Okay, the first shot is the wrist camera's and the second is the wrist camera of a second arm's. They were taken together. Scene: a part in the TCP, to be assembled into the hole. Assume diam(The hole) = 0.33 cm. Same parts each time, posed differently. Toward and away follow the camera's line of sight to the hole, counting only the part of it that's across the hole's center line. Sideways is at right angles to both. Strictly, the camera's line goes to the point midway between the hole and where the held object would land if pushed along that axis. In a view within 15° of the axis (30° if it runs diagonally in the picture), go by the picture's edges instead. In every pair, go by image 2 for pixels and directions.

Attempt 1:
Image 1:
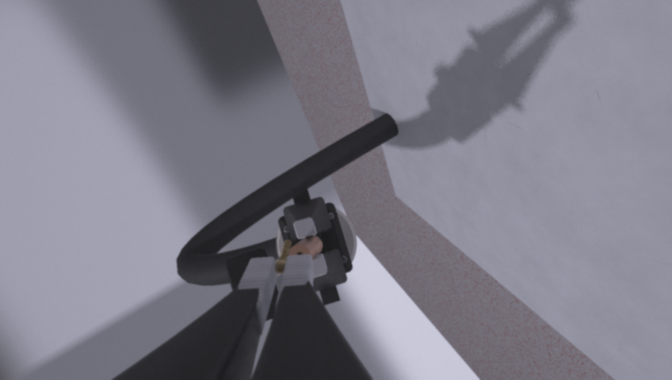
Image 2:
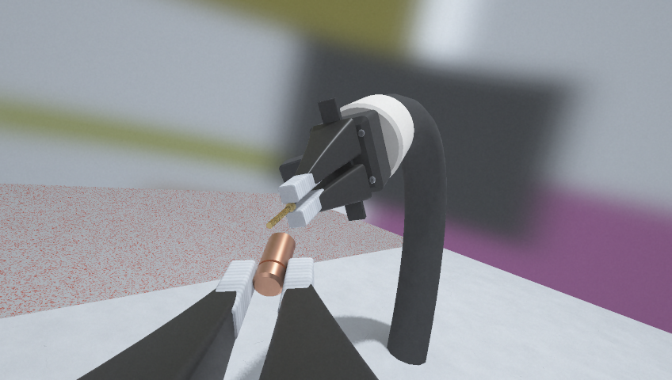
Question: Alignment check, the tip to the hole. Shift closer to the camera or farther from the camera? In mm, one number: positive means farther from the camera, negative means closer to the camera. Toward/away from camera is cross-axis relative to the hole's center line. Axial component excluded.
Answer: -6

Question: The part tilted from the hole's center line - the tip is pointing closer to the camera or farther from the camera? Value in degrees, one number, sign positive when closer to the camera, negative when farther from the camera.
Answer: 3

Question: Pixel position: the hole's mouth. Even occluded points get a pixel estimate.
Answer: (281,243)

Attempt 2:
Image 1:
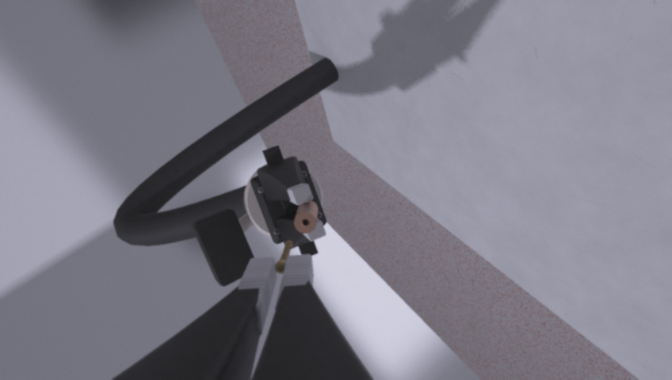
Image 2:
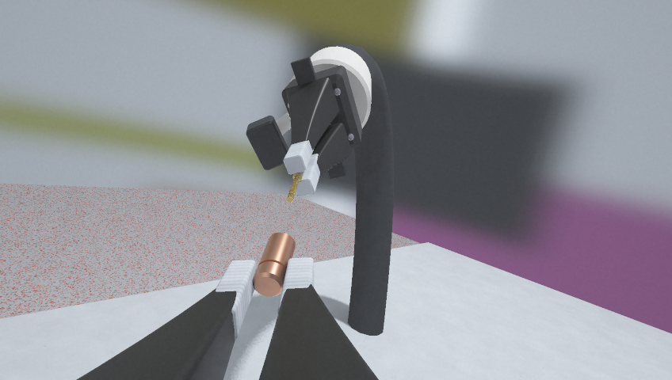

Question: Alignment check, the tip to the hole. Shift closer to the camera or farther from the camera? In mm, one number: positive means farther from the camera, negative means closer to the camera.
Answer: 4

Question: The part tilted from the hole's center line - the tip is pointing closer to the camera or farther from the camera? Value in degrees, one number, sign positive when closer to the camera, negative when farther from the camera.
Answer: 0

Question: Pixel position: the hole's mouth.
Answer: (281,243)

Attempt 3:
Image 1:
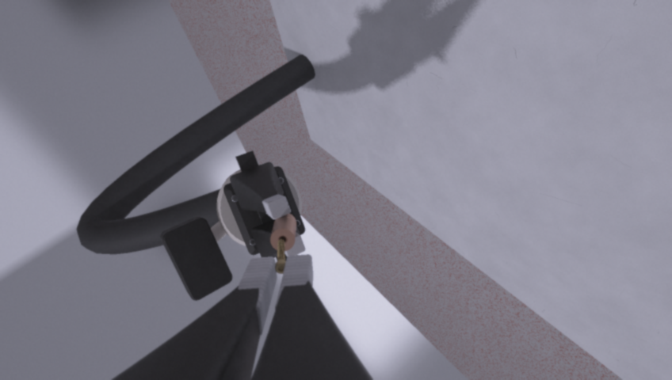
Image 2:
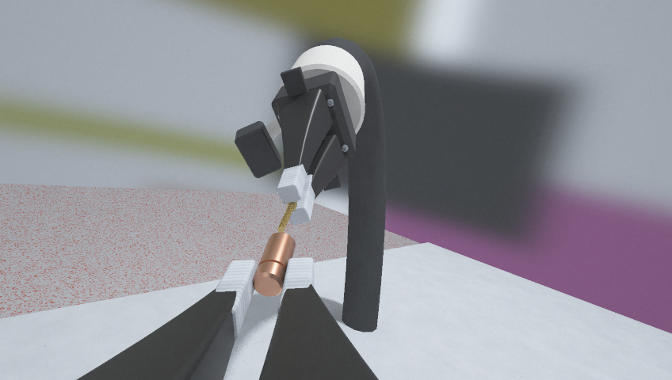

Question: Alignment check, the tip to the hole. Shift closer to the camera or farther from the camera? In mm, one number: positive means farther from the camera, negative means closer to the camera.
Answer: -2

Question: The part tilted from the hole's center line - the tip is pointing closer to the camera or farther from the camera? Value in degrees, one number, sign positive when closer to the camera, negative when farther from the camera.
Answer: 3

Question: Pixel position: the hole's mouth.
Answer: (281,243)

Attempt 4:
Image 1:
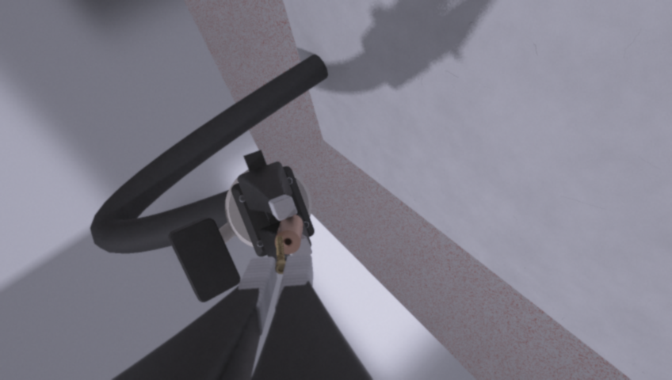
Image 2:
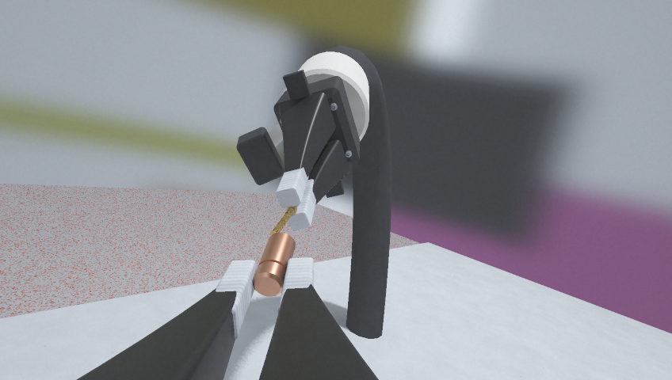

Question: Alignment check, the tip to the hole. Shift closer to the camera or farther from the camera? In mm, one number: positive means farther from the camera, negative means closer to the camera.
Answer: 0

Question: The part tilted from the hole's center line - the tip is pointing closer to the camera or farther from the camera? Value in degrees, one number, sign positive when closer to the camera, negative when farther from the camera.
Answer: 2

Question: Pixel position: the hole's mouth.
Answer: (281,243)

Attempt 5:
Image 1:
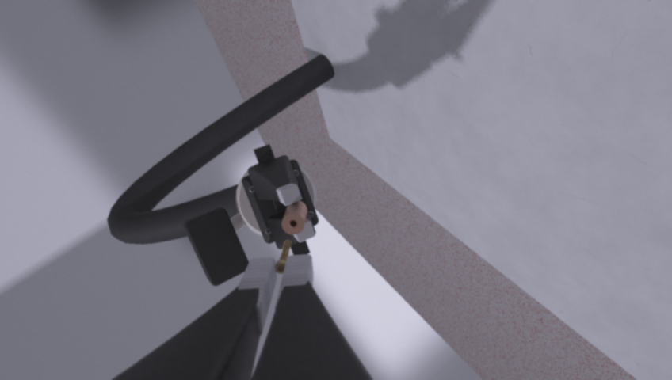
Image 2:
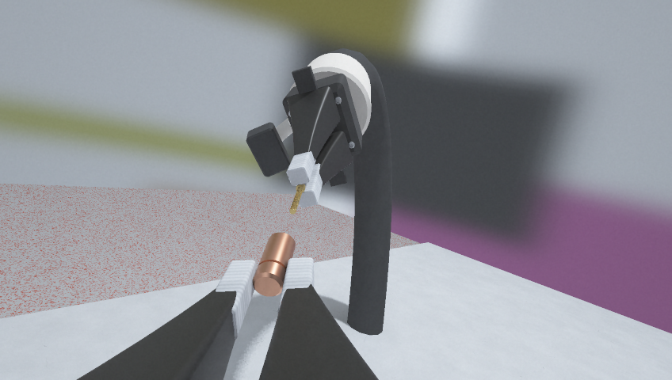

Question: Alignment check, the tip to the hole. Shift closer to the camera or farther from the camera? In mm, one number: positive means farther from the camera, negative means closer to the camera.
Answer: 0

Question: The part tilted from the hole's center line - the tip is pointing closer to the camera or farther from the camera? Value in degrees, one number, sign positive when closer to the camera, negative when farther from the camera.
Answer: 0

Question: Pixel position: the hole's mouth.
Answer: (281,243)
